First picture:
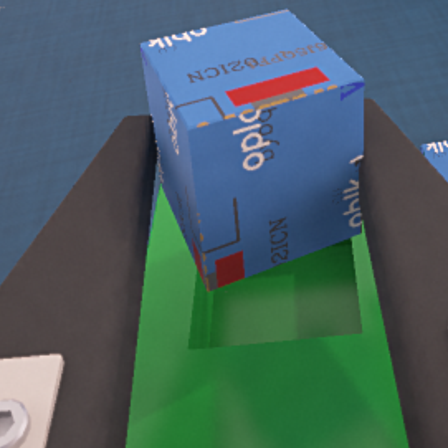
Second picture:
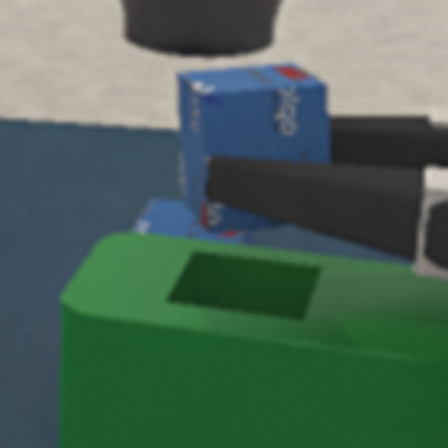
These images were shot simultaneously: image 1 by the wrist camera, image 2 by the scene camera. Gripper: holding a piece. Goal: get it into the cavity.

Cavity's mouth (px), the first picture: (274, 266)
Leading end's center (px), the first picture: (256, 209)
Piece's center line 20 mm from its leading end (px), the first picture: (249, 119)
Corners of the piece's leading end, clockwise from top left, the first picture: (161, 187), (293, 145), (362, 234), (207, 293)
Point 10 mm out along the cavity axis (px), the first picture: (267, 233)
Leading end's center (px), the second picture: (255, 213)
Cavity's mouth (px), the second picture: (245, 284)
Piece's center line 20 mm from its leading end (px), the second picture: (251, 128)
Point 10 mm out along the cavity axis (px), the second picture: (247, 244)
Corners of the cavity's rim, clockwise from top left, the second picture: (193, 250), (323, 266), (303, 320), (164, 302)
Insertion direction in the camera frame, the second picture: [-0.02, 0.95, 0.30]
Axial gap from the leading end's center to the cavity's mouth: 18.3 mm
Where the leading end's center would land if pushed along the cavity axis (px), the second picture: (251, 286)
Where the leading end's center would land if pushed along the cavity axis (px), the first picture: (270, 272)
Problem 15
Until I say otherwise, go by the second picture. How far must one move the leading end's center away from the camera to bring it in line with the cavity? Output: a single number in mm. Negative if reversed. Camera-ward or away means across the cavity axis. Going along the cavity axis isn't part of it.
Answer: +0.9
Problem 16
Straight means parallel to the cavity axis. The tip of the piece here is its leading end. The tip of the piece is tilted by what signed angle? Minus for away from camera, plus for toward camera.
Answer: +6.5°
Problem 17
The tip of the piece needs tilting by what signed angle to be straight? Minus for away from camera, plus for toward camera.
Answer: -6.5°
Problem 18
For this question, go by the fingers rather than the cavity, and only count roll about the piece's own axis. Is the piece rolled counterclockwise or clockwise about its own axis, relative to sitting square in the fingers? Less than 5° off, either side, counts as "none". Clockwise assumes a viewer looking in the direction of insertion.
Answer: Counterclockwise
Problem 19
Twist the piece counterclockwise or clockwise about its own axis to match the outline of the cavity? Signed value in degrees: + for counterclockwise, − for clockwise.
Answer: -24.2
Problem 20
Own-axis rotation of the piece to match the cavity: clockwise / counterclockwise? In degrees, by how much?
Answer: 24.2° clockwise
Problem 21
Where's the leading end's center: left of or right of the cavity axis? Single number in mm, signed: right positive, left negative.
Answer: +1.3
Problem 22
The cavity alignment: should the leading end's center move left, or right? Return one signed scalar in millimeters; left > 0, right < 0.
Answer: +1.3
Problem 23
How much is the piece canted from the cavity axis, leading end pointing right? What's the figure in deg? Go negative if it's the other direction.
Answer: +5.1
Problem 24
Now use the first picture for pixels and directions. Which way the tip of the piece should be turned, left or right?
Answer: It should be turned to the right.
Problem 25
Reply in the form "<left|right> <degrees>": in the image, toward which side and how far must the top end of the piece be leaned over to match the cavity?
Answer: left 6.7
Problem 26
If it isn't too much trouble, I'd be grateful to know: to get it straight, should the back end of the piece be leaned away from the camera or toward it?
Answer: Toward
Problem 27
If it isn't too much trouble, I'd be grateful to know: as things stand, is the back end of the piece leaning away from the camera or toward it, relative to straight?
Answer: Away
